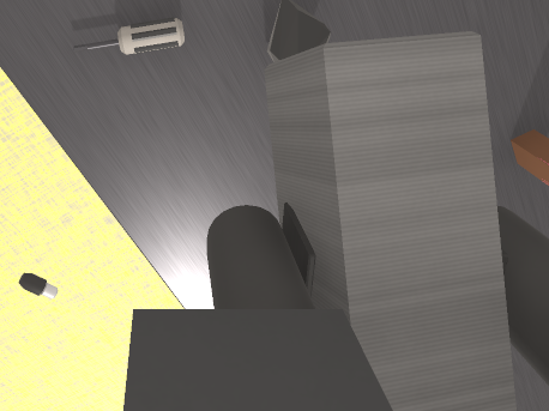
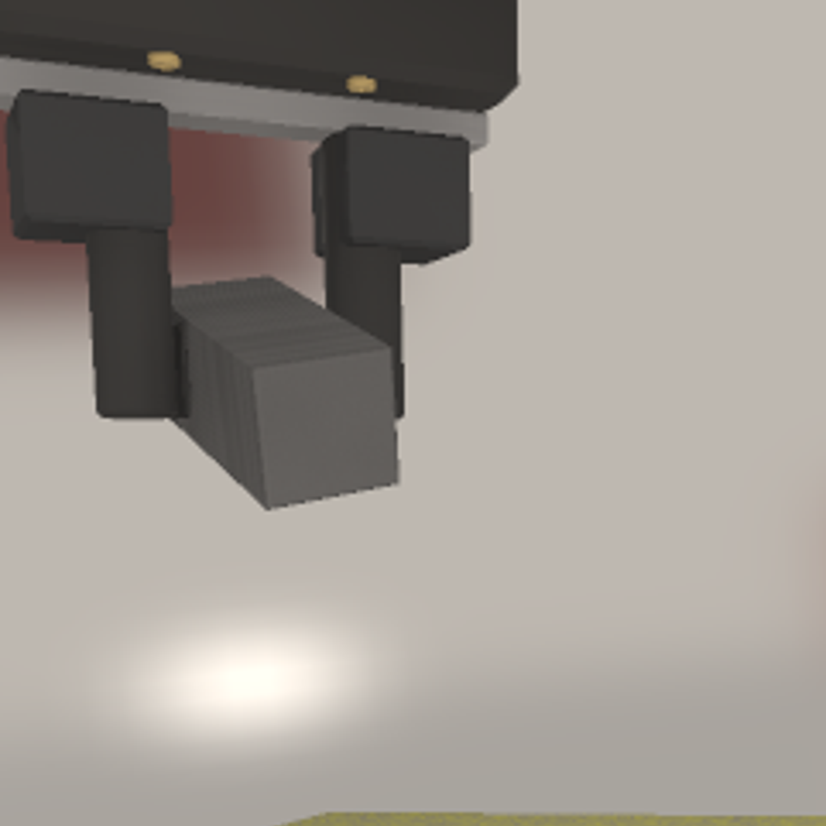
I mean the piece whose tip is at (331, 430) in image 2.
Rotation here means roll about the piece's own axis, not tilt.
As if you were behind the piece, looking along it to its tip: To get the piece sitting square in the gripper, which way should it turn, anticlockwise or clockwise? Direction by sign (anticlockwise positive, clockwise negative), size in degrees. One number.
8
